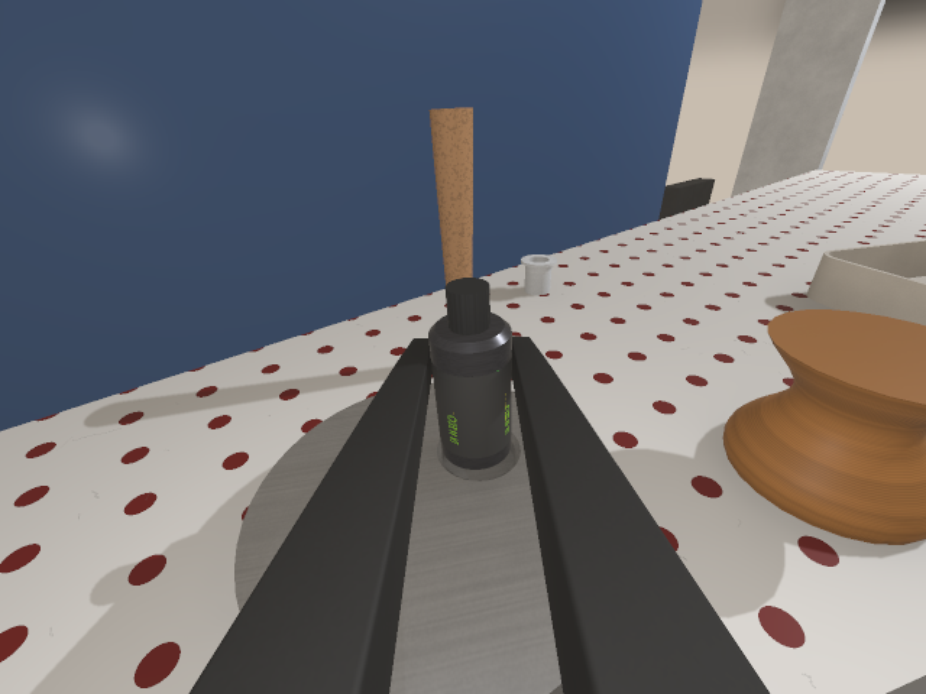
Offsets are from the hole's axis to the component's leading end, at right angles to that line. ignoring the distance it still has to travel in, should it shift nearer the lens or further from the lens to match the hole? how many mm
further from the lens, 1.6 mm

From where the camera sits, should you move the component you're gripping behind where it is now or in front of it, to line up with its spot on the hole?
Behind
